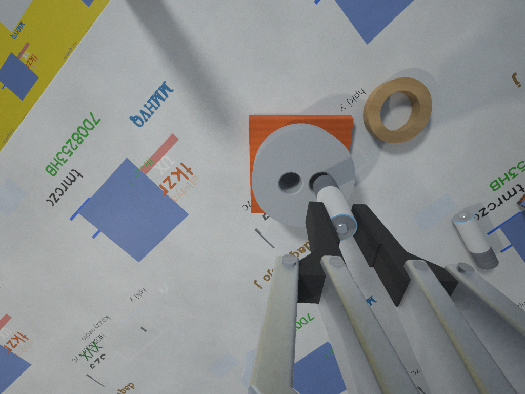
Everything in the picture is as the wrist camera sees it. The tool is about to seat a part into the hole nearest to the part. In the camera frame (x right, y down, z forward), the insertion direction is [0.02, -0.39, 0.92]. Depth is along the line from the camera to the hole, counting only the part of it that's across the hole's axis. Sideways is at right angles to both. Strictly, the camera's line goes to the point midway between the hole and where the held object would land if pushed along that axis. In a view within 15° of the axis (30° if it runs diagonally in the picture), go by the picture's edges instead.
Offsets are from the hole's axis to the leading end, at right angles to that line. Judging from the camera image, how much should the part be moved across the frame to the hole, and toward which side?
1.3 mm toward the left
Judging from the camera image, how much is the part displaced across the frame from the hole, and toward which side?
1.3 mm toward the right
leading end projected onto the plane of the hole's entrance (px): (322, 182)
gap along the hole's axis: 0.0050 m
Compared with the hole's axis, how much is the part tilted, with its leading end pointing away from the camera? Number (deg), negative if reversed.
0
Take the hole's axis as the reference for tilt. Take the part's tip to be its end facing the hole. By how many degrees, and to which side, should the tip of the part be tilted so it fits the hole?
4° to the left
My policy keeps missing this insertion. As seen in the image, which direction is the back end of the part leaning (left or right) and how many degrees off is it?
Left, 4 degrees
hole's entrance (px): (321, 183)
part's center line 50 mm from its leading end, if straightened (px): (347, 224)
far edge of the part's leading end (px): (329, 194)
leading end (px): (324, 185)
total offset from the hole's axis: 0.0013 m
